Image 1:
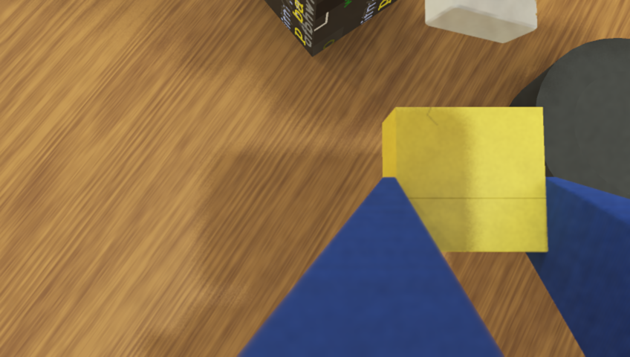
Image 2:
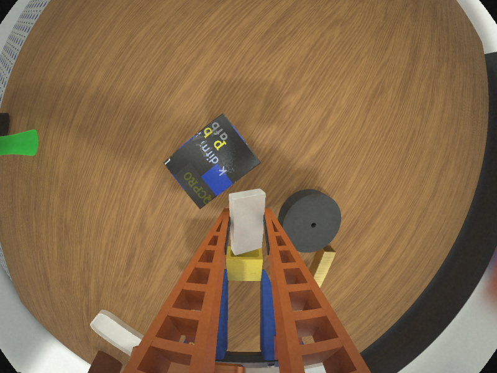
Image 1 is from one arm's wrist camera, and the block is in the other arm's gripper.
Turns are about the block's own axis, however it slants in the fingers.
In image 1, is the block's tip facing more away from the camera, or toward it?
Toward
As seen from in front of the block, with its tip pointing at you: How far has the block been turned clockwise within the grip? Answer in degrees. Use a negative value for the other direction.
24.6
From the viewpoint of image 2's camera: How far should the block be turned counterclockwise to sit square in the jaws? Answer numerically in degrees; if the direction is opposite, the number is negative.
-24.6
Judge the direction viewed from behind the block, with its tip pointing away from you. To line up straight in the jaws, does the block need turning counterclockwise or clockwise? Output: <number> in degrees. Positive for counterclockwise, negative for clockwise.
-24.6
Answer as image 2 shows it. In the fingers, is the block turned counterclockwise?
Yes
